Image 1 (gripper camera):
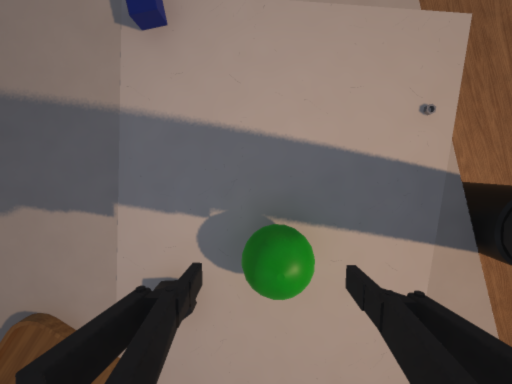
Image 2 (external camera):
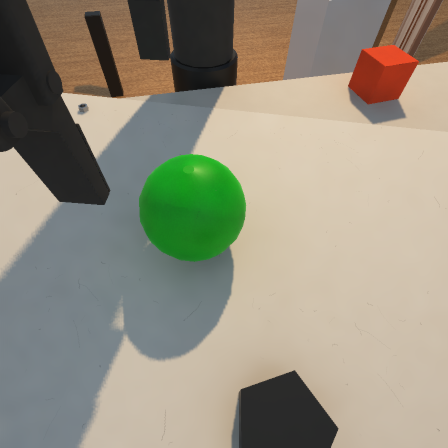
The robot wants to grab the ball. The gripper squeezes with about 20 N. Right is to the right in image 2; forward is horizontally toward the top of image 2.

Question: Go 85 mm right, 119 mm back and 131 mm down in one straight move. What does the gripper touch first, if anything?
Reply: The ball
